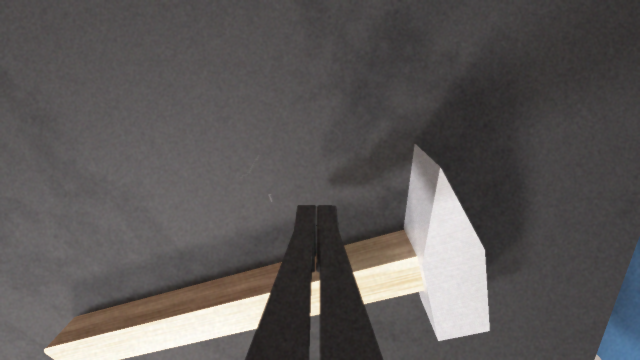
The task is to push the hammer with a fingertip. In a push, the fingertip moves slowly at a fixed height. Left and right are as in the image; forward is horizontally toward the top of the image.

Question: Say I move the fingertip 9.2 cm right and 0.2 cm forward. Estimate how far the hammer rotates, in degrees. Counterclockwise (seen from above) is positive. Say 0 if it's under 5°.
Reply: -50
